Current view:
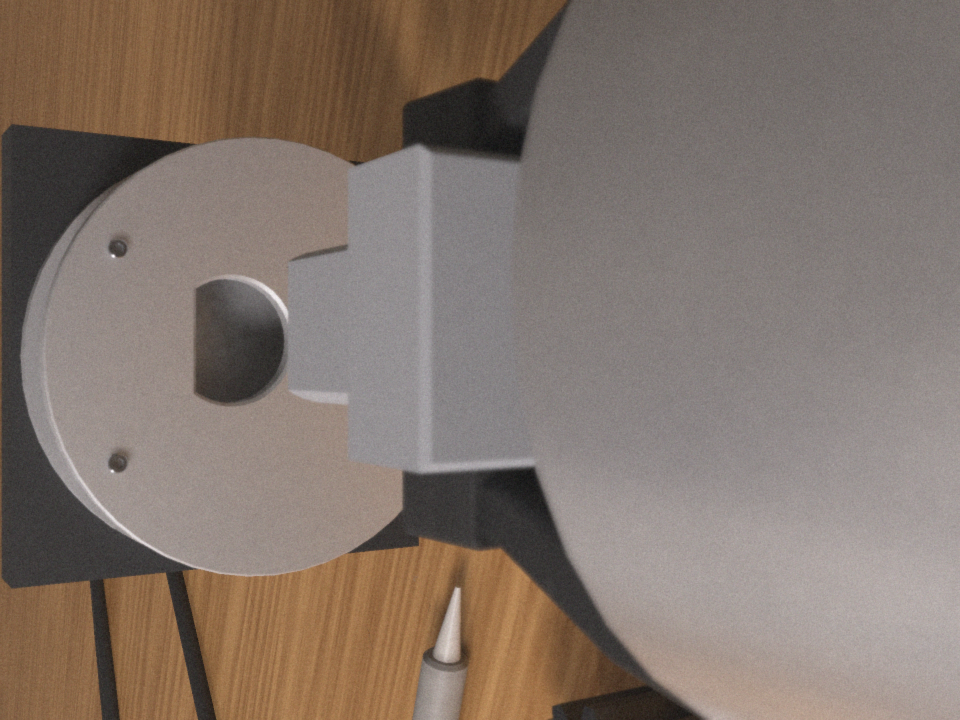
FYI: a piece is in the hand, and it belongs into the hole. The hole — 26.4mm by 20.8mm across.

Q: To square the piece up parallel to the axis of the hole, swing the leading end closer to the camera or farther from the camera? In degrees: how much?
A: 0°
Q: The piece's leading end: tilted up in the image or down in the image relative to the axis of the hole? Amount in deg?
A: 0°
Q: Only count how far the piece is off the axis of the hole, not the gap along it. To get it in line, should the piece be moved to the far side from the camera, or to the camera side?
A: To the far side from the camera, 1.4 mm.
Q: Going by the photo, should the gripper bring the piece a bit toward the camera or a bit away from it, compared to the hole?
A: A bit away from the camera, 1.4 mm.
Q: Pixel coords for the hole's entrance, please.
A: [232, 340]
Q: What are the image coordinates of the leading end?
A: [328, 326]
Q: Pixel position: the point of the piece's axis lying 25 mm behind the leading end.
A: [398, 322]
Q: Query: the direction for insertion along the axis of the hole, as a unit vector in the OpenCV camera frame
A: [-0.53, 0.00, 0.85]
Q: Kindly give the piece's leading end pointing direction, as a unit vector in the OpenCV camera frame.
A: [-0.53, 0.00, 0.85]
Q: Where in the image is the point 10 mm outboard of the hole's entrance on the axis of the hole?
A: [249, 339]
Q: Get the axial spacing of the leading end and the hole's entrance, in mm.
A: 51.8
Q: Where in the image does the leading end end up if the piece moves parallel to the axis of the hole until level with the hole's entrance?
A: [226, 333]
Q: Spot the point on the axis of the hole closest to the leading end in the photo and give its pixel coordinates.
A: [336, 335]
